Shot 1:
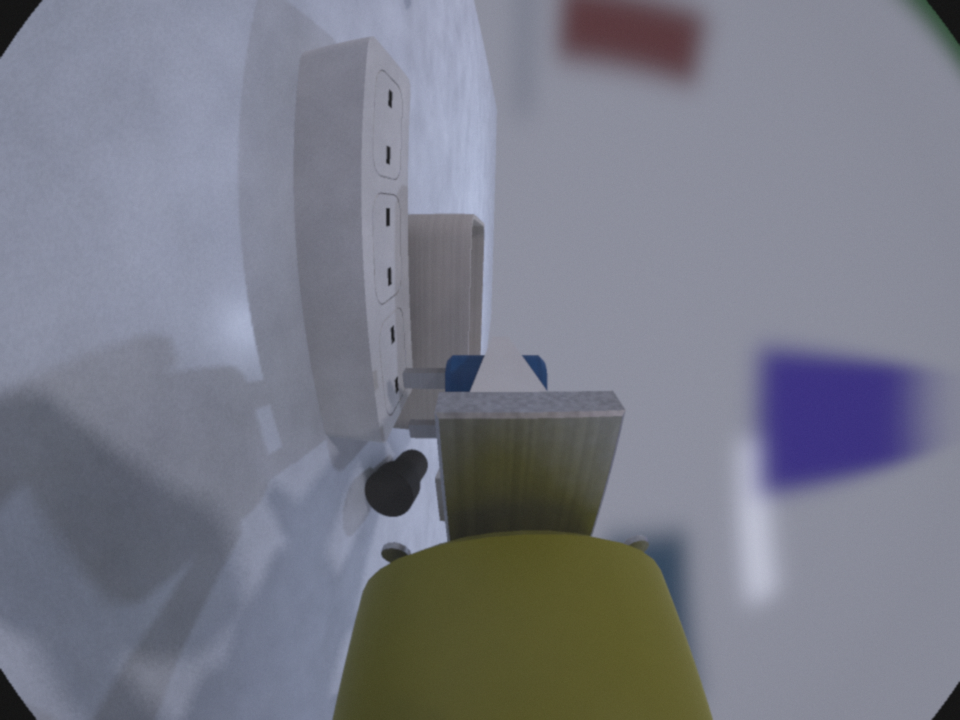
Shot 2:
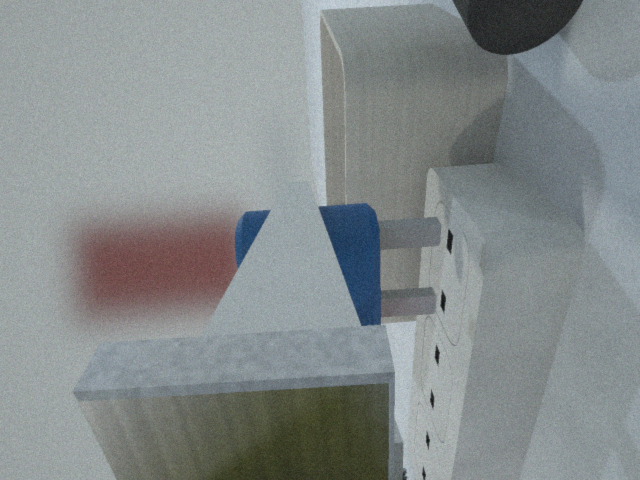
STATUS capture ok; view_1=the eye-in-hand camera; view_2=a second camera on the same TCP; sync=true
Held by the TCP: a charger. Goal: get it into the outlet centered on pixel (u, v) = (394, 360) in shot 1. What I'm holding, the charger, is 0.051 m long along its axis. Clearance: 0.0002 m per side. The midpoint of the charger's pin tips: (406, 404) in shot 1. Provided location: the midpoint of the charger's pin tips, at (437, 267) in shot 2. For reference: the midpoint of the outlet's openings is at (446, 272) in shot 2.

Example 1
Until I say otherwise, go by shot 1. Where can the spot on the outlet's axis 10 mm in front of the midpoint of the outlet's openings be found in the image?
(418, 361)
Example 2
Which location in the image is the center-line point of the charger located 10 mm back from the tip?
(432, 404)
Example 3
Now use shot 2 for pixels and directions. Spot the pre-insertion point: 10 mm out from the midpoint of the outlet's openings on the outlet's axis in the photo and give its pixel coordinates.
(413, 275)
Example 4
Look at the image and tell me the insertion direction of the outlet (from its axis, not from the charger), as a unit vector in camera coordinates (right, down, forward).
[1.00, -0.08, 0.04]
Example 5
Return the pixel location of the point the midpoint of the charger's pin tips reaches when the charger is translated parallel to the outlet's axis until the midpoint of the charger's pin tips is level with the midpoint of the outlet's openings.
(466, 265)
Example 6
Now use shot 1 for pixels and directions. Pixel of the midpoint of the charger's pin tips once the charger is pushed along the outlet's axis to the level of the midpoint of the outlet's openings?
(387, 403)
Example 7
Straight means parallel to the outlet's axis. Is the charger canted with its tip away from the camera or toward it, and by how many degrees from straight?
Tip toward the camera, 2°
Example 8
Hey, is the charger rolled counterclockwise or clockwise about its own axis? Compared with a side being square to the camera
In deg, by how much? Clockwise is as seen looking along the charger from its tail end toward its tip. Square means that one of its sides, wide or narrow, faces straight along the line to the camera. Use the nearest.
counterclockwise, 31°
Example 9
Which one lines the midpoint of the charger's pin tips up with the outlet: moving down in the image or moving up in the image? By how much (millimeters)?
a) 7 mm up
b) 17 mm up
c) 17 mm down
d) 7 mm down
b
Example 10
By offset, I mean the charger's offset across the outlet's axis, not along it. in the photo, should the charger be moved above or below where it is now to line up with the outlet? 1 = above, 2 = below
1
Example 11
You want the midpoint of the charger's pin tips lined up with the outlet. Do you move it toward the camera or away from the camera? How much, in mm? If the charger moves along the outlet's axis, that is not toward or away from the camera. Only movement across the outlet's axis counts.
away, 7 mm
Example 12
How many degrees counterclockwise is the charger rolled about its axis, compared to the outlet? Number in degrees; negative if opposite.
0
